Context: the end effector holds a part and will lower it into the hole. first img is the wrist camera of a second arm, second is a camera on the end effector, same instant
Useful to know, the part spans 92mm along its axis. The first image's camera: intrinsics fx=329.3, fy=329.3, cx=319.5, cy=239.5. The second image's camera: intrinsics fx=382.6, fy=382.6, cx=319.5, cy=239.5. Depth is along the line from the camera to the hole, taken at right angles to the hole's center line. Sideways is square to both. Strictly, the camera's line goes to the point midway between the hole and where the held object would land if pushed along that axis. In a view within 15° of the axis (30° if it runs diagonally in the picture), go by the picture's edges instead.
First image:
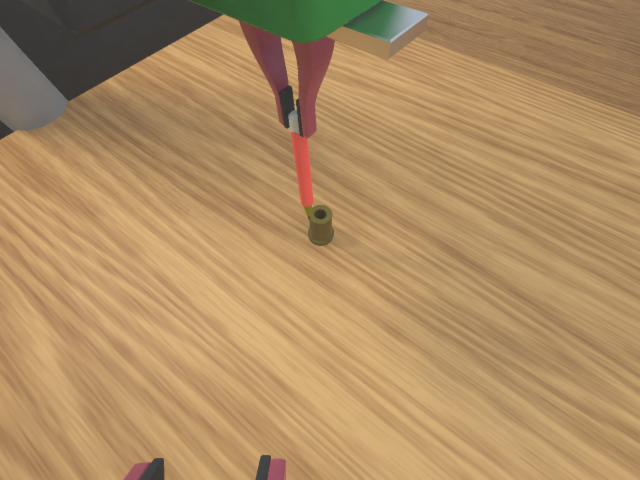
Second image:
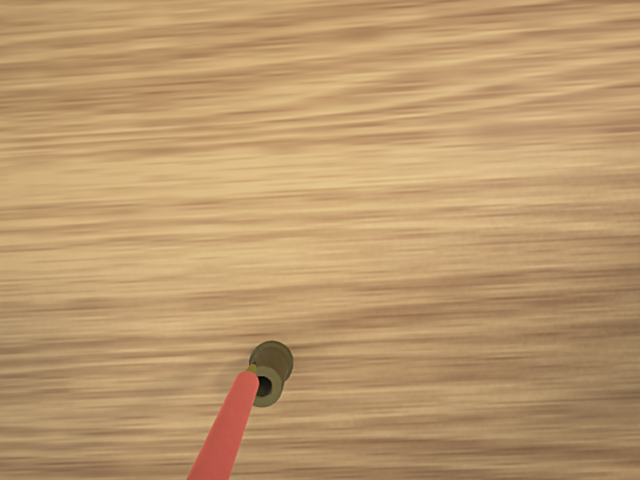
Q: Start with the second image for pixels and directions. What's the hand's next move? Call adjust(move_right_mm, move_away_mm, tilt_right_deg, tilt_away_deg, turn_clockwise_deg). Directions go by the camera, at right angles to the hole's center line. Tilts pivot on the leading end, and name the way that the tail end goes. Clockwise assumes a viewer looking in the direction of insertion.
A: adjust(7.2, 12.3, -3, 1, 0)
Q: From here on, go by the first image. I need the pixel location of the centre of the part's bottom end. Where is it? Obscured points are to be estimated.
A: x=309, y=219
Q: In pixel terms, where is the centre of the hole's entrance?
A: x=320, y=213
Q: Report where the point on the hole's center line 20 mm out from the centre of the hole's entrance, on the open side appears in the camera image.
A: x=320, y=198
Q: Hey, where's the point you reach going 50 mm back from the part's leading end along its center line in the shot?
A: x=303, y=171
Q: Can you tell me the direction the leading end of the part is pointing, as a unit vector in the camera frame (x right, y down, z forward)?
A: [0.04, 0.55, 0.83]
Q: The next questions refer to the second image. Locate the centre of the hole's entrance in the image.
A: x=261, y=386
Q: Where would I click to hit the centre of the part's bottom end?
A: x=254, y=362
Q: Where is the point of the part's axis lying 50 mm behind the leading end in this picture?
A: x=229, y=425
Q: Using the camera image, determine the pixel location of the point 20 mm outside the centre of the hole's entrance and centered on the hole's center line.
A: x=252, y=408
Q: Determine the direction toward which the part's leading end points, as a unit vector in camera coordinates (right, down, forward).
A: [-0.03, -0.04, 1.00]
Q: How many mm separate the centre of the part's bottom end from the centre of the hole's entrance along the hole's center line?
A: 9 mm
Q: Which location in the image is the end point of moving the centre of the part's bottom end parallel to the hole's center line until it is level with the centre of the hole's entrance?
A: x=258, y=355
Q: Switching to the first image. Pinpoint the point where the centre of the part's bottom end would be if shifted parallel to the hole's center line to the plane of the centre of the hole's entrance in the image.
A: x=309, y=225
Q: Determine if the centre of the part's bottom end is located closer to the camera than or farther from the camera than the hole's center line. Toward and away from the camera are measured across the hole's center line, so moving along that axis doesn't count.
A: Closer
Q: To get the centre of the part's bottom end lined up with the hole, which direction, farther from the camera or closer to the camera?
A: Farther
